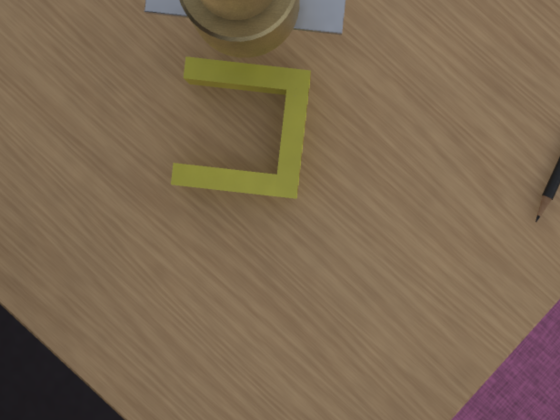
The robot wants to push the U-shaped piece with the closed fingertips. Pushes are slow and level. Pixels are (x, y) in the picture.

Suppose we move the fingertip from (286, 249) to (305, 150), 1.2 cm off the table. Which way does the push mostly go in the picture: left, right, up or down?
up

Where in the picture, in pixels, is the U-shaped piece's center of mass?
(255, 130)

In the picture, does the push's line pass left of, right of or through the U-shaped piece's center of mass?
Right of it

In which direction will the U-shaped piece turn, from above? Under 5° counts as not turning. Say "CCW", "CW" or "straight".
CCW
